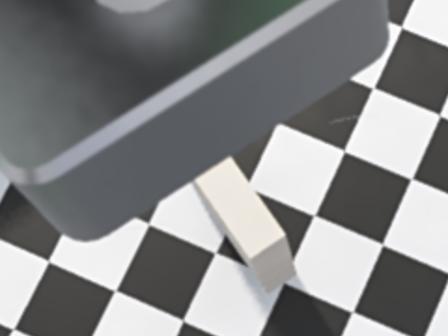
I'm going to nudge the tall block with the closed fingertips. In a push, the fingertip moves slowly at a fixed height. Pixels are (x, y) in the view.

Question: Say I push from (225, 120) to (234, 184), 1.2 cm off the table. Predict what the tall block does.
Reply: It slides, and turns counterclockwise by about 10° (seen from above).
